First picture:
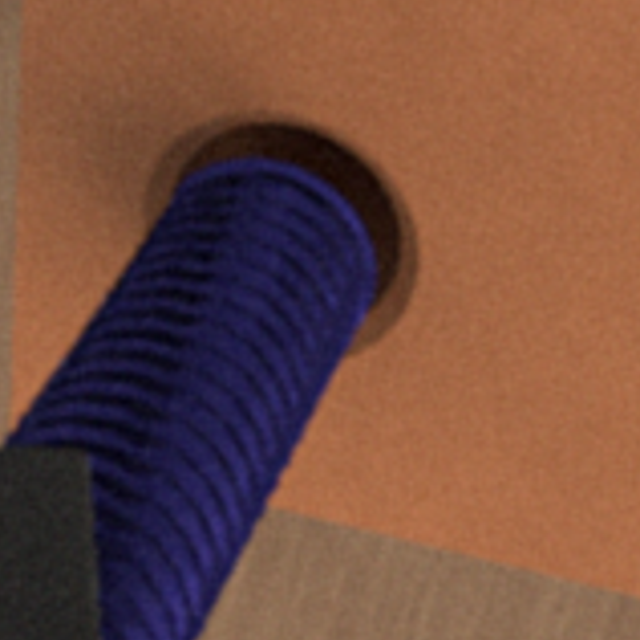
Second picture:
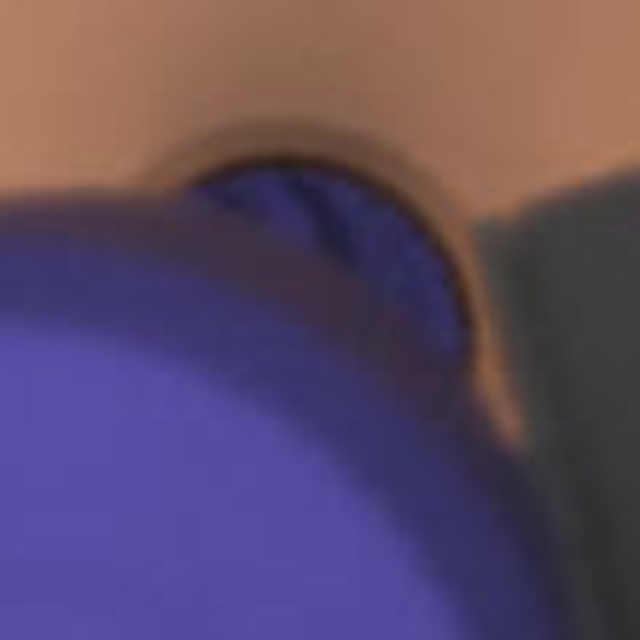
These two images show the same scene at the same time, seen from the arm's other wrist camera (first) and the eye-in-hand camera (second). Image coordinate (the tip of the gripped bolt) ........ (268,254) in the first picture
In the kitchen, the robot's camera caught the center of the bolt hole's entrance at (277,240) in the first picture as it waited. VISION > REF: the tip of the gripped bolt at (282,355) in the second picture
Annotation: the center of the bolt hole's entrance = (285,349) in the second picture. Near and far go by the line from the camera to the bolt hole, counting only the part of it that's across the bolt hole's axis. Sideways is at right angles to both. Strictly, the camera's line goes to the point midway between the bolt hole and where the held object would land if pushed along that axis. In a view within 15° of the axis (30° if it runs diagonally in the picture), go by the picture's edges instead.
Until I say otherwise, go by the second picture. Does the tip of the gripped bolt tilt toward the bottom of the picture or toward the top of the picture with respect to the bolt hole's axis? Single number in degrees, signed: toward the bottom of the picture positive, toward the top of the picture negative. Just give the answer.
0
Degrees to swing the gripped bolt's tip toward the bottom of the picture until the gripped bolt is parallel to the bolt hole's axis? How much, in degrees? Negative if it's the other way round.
0
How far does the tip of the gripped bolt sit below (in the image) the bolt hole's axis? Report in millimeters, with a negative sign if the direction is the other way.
0.0
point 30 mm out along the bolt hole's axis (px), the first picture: (168,422)
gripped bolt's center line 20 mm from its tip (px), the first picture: (197,373)
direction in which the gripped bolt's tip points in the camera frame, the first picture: [0.39, -0.50, 0.77]
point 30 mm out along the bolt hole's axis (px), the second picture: (238,427)
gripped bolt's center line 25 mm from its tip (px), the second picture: (244,420)
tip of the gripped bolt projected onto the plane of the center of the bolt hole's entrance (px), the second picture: (285,349)
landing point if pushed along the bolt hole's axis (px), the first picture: (277,240)
